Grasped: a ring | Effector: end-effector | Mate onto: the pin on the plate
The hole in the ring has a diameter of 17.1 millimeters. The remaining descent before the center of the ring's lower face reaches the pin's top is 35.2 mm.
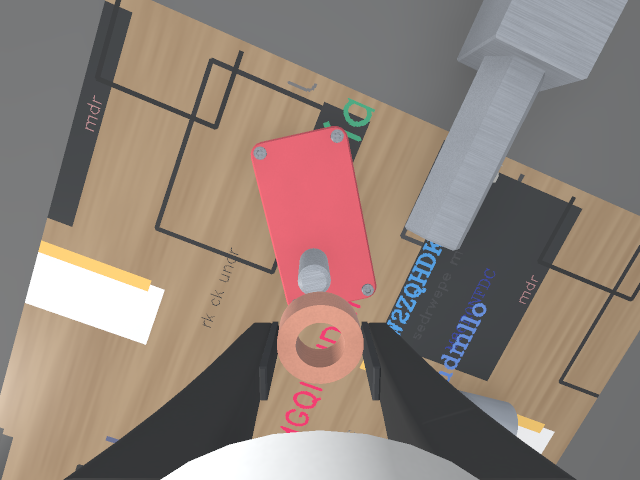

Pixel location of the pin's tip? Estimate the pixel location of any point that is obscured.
[314, 281]

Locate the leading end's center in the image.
[319, 328]

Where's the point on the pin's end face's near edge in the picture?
[313, 270]

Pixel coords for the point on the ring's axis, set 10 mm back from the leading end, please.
[320, 341]

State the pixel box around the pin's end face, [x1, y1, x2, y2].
[301, 270, 326, 293]

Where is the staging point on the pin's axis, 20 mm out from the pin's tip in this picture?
[314, 297]

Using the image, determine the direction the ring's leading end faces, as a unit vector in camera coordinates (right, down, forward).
[-0.03, -0.24, 0.97]

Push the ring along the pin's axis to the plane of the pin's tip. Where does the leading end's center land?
[317, 295]

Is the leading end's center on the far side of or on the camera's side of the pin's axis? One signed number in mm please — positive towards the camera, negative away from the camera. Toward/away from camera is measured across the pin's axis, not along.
-6.6

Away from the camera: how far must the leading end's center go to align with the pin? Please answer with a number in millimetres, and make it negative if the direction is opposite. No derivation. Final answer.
-6.6

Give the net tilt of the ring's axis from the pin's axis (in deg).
1.5°
